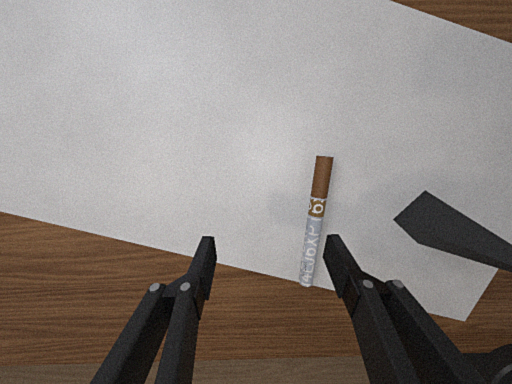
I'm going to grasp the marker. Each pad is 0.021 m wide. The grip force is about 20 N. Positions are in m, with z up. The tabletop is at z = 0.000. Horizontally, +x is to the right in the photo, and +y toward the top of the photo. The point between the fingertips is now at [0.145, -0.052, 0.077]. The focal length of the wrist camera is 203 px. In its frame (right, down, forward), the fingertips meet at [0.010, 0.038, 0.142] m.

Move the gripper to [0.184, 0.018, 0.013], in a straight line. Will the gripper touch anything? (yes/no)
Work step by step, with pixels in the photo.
Path of the gripper's tip: [270, 246] to [309, 142]
Height above the table: 0.077 m to 0.013 m
Nothing is in the way.
Answer: no

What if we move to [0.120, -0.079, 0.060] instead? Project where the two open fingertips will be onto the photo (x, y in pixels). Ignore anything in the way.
[191, 266] and [284, 264]

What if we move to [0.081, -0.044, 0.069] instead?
[128, 231] and [233, 230]
